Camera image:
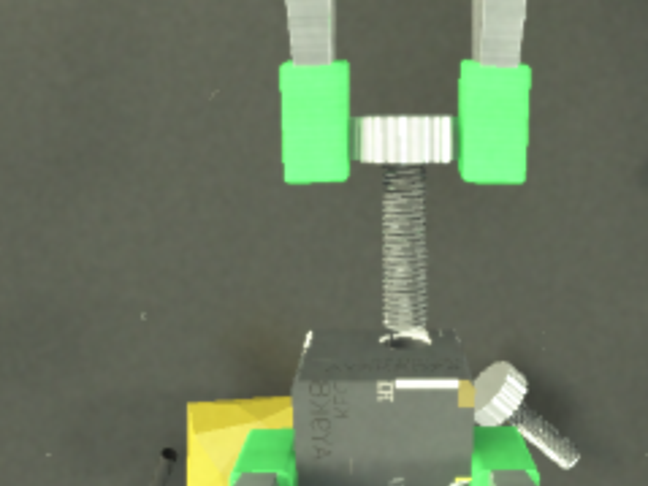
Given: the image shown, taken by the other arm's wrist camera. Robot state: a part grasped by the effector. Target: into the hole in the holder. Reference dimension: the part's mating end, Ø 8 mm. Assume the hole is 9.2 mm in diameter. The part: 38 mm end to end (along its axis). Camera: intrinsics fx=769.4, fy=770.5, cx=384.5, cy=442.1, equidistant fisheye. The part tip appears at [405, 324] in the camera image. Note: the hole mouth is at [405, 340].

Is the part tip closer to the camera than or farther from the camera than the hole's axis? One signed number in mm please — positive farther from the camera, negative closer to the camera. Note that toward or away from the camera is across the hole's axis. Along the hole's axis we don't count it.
0.0
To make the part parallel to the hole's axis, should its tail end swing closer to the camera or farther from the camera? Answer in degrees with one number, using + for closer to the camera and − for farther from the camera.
0
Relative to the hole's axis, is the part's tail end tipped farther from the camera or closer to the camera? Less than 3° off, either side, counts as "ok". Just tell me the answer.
ok
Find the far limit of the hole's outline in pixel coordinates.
[405, 333]
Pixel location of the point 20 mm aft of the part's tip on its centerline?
[404, 216]
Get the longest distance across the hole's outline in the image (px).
50
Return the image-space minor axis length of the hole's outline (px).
16
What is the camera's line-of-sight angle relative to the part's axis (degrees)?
73
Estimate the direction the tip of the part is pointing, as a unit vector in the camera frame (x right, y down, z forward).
[0.01, 0.90, 0.43]
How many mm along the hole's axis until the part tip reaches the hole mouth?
3.0 mm
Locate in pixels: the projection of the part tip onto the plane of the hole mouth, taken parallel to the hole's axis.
[405, 340]
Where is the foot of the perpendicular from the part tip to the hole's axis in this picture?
[405, 324]
